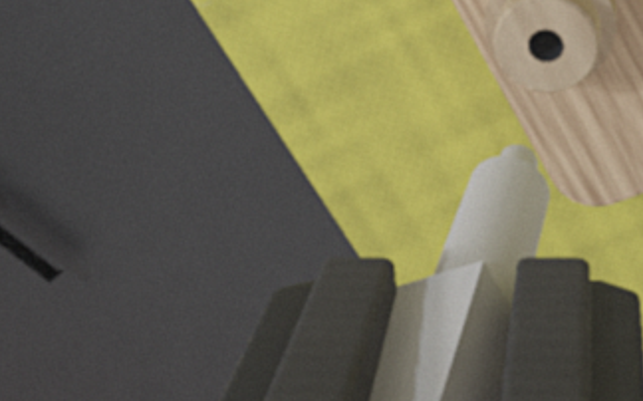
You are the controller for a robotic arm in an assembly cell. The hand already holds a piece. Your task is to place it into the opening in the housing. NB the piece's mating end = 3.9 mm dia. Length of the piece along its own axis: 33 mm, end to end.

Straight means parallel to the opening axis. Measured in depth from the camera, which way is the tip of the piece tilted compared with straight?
Toward the camera
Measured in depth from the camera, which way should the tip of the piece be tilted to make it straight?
Away from the camera
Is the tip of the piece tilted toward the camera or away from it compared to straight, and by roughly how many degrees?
Toward the camera, 4°
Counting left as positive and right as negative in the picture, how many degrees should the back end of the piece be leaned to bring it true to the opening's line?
-4°
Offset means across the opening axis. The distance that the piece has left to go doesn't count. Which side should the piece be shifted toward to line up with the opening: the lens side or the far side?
the lens side
